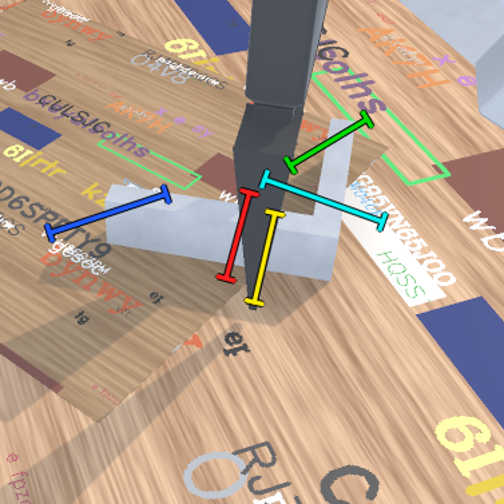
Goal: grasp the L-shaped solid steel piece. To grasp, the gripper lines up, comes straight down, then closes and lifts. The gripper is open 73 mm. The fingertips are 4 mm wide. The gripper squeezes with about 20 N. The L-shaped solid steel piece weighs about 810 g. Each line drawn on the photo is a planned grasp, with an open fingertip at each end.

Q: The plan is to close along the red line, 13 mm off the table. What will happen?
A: It's held firmly, and lifts cleanly.
